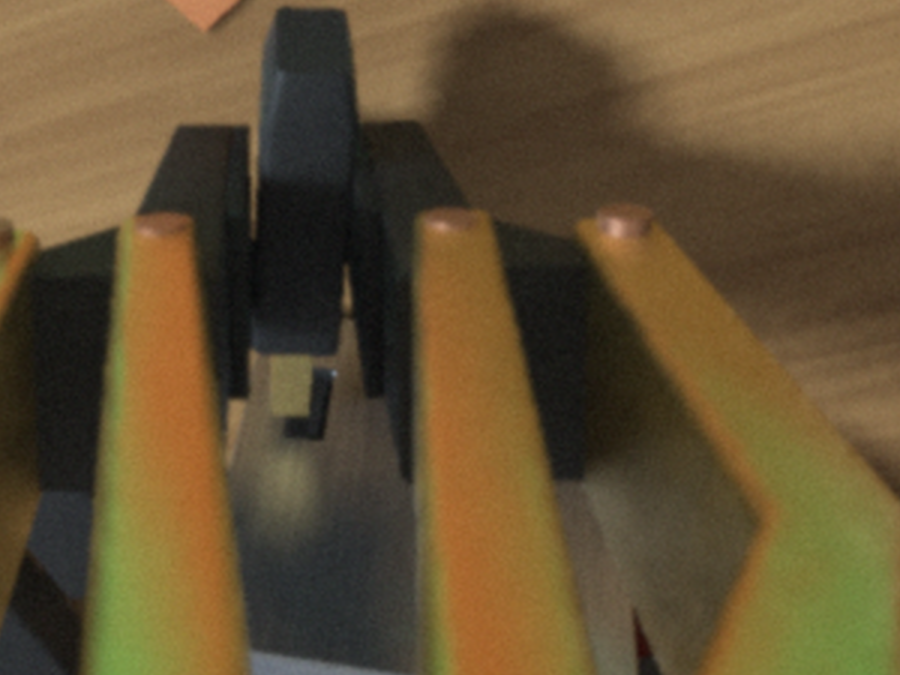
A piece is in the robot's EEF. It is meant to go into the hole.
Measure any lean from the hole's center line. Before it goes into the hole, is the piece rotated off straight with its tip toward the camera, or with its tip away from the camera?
It's rotated with its tip away from the camera.
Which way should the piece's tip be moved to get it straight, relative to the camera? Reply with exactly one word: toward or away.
toward
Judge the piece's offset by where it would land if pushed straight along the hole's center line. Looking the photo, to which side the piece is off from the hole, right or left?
Left
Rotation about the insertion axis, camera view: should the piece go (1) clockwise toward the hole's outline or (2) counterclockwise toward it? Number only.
1
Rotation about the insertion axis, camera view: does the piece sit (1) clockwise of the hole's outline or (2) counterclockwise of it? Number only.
2
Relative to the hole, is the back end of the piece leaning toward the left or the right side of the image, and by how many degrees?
Toward the right side, 2 degrees
